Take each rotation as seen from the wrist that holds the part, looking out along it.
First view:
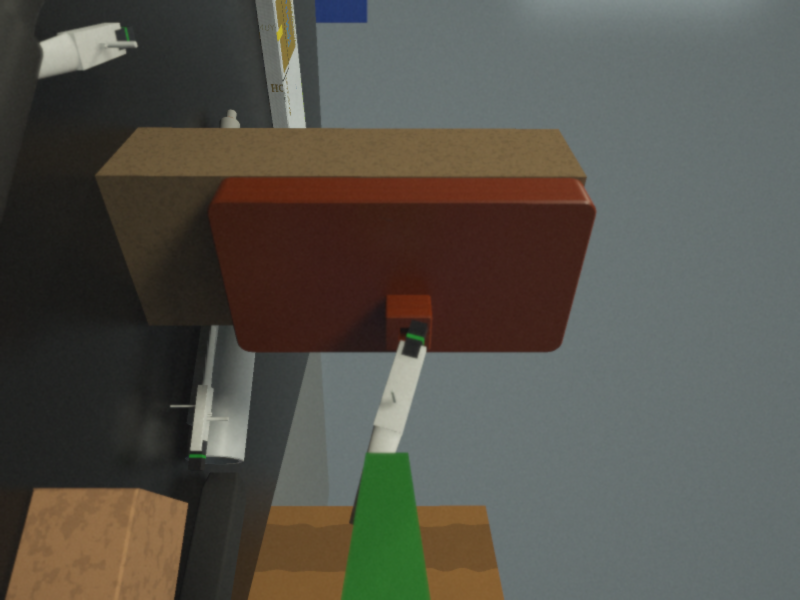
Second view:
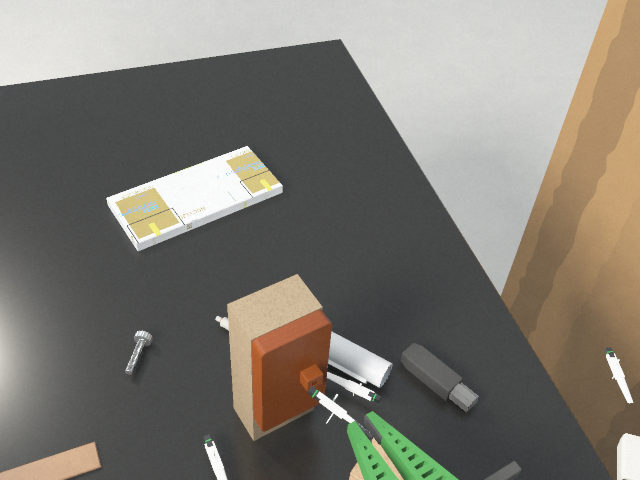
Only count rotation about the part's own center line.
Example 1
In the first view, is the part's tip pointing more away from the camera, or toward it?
Away
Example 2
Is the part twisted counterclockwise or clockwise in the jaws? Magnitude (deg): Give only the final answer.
Clockwise, 5°
